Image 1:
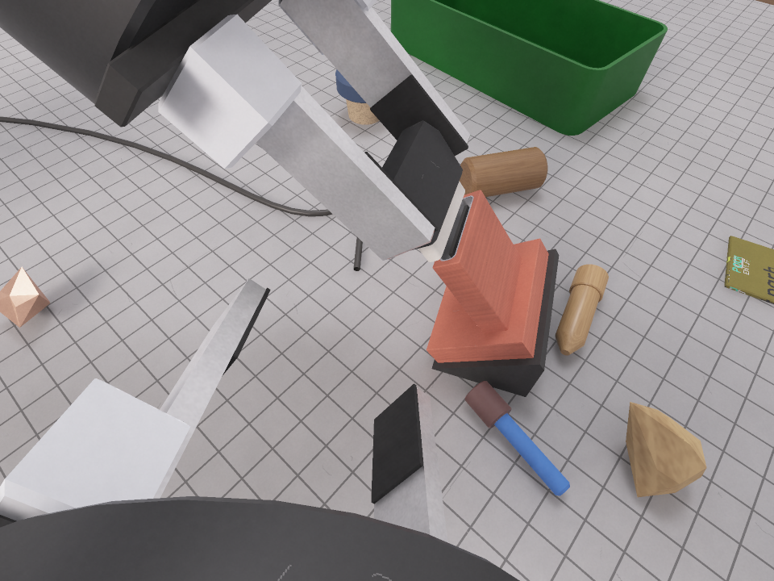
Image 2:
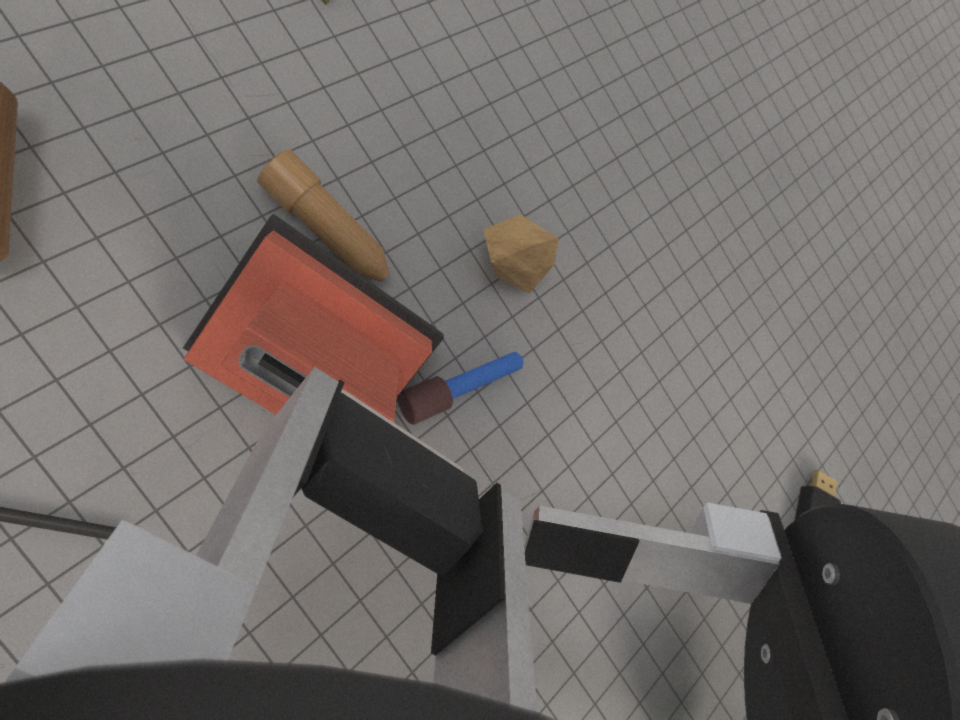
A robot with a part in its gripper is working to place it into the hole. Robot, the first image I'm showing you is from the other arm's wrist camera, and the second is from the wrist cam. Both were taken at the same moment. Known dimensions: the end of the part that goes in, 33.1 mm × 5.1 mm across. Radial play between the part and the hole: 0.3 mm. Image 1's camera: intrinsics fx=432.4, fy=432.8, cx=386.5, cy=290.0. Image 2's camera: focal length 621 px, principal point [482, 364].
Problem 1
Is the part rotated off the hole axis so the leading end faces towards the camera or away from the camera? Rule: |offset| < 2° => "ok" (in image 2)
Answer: ok
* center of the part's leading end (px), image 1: [447, 224]
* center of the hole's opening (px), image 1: [457, 226]
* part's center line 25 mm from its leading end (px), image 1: [404, 162]
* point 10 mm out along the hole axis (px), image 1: [444, 207]
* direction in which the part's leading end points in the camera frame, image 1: [0.57, 0.63, 0.53]
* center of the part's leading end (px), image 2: [397, 437]
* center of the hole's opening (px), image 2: [310, 394]
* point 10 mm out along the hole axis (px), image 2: [302, 414]
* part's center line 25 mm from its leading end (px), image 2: [390, 508]
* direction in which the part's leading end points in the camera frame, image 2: [-0.07, -0.38, 0.92]
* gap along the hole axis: 15.4 mm
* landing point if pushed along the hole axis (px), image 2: [399, 405]
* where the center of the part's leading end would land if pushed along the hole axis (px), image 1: [470, 256]
